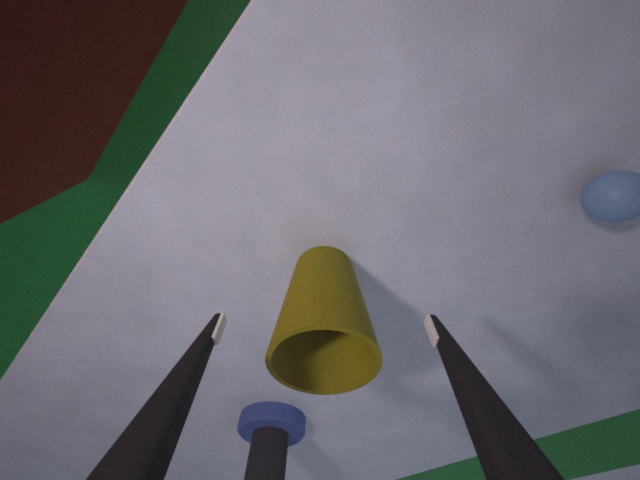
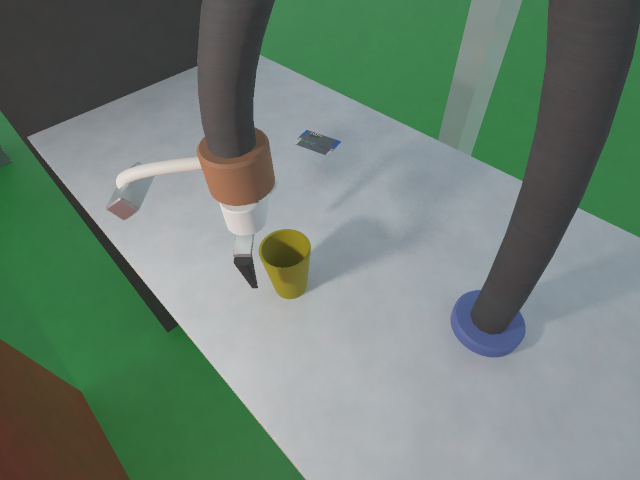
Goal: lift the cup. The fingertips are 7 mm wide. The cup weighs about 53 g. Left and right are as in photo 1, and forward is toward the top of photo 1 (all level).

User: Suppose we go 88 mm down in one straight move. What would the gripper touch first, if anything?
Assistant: The cup
